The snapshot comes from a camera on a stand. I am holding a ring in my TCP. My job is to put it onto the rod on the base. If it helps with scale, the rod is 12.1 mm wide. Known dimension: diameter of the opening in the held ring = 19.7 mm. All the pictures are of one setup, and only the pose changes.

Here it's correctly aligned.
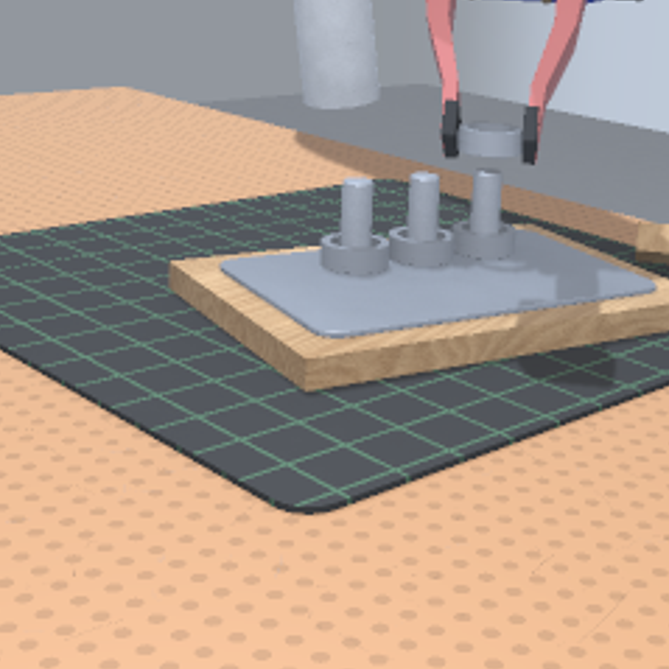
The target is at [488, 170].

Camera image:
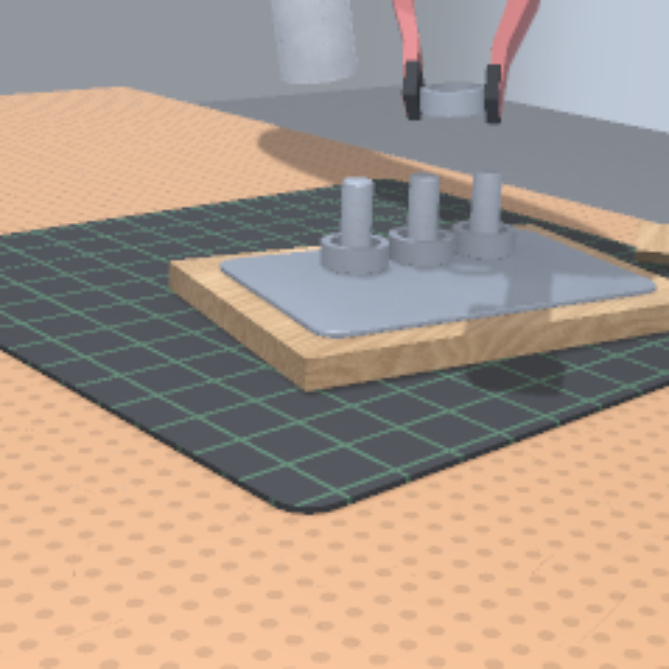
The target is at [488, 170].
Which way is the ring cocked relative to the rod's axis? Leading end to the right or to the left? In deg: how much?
5° right
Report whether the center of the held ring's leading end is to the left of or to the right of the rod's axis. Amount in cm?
1.58 cm left

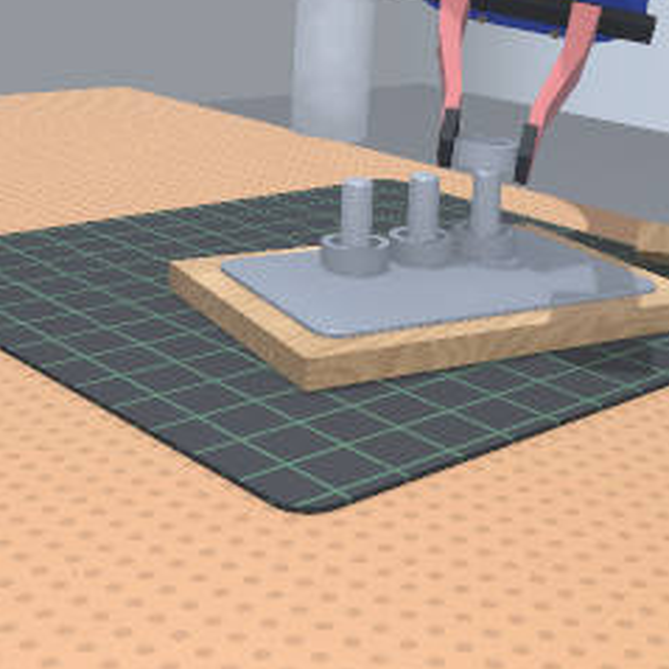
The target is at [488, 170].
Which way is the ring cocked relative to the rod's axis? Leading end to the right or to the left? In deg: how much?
3° left
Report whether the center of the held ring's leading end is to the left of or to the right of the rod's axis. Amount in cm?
0.19 cm left

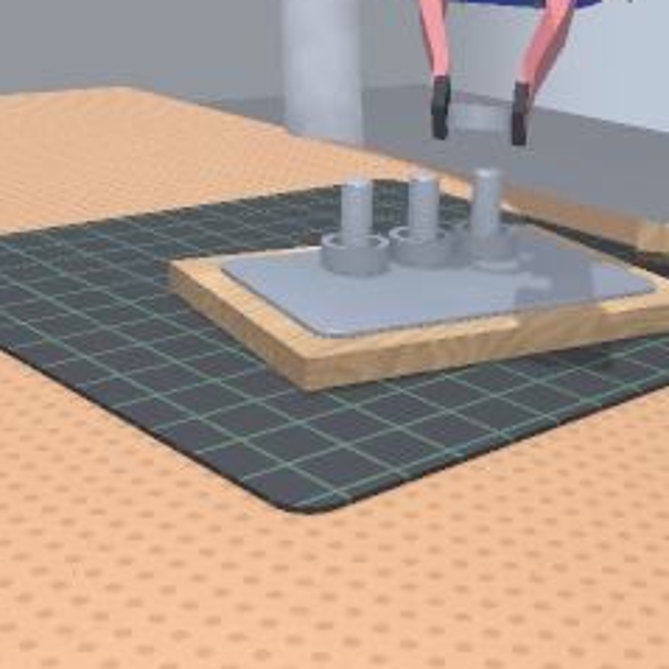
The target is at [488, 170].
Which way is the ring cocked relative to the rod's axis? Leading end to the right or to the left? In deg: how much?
1° left
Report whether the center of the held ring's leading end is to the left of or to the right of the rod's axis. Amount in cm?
0.50 cm left

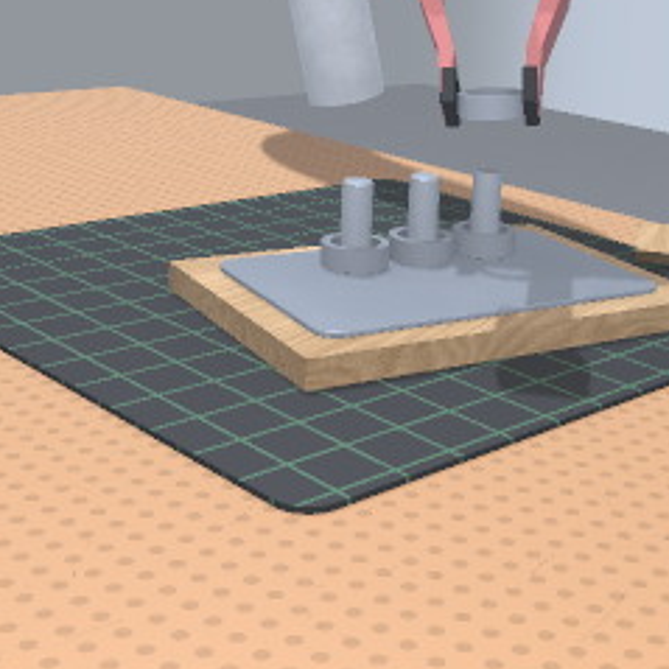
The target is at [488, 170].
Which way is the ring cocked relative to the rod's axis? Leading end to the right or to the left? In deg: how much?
5° right
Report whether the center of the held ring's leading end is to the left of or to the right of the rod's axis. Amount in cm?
0.02 cm left

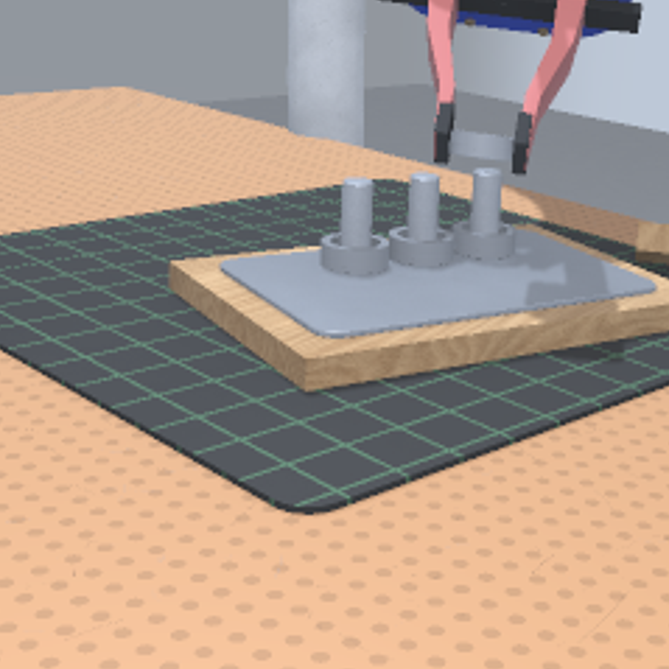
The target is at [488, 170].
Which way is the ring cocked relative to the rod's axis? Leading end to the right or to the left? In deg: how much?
4° left
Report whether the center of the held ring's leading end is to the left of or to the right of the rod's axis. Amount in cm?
0.36 cm left

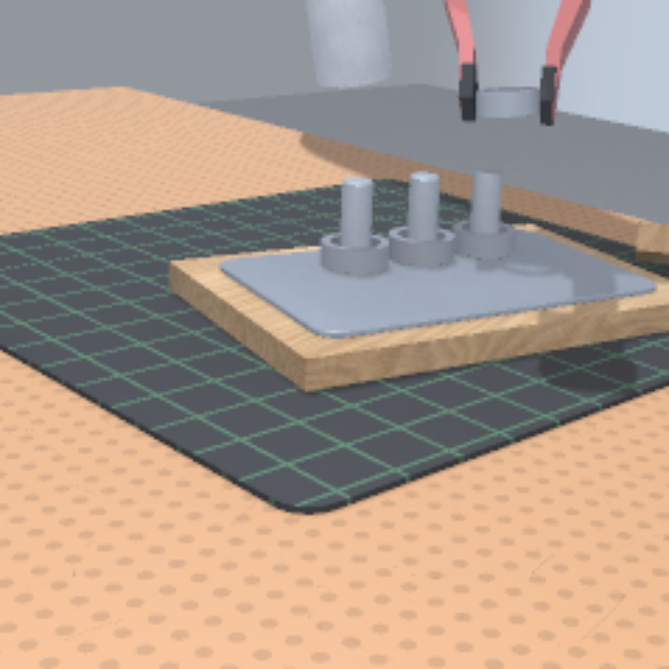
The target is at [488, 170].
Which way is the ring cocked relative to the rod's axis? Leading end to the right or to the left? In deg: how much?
7° right
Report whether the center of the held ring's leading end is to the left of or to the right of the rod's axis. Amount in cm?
0.68 cm right

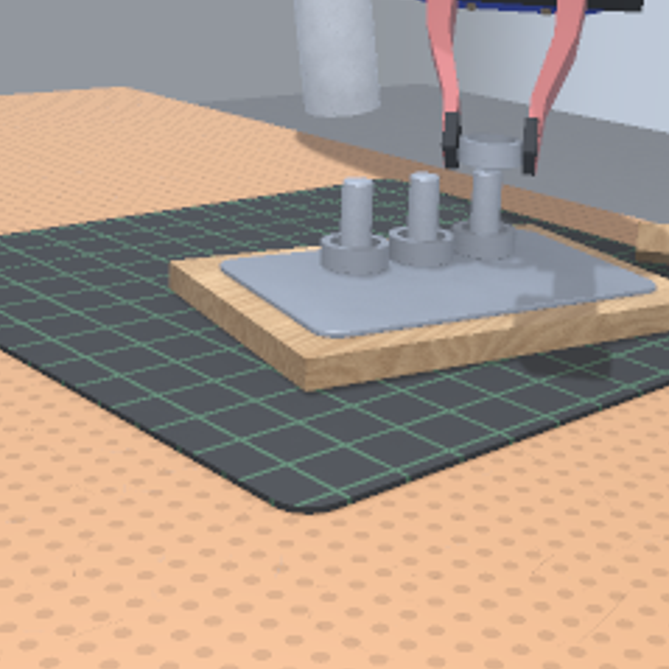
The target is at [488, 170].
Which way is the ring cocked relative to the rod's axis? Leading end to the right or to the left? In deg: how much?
0°
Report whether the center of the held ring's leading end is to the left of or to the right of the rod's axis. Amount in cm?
0.04 cm right
